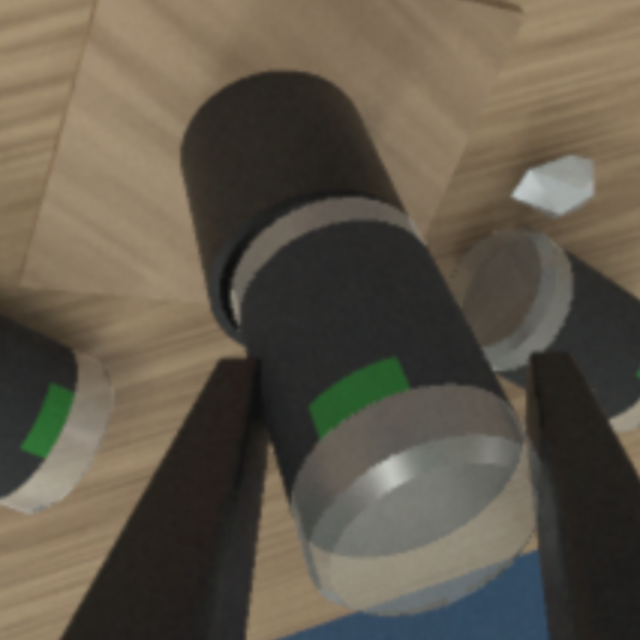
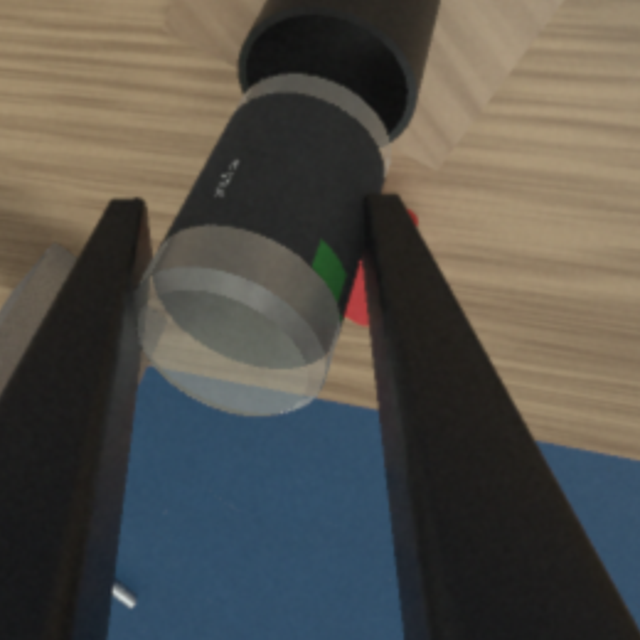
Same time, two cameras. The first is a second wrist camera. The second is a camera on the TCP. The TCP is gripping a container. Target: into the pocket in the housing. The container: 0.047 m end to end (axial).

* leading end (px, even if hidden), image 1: (327, 269)
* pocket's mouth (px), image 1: (317, 277)
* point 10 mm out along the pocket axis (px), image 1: (332, 322)
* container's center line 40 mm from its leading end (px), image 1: (416, 489)
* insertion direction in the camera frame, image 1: [-0.29, -0.51, 0.81]
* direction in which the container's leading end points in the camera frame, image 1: [-0.32, -0.50, 0.80]
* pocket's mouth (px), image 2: (324, 85)
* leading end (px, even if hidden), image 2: (313, 133)
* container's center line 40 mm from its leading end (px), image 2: (238, 312)
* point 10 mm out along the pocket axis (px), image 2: (311, 119)
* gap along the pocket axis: 6.0 mm
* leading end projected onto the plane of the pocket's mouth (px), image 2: (321, 113)
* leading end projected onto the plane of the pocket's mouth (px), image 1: (318, 244)
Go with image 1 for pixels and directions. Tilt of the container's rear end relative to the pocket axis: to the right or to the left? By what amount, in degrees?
right, 2°
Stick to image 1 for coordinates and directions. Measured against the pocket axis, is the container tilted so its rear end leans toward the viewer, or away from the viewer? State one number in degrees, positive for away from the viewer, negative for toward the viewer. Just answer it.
0
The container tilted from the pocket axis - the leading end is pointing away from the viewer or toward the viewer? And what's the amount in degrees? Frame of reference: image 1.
0°
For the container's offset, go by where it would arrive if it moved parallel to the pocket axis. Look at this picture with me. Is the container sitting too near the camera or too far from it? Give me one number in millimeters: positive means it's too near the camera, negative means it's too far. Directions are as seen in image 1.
+6.3 mm
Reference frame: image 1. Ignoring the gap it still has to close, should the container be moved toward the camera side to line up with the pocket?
No
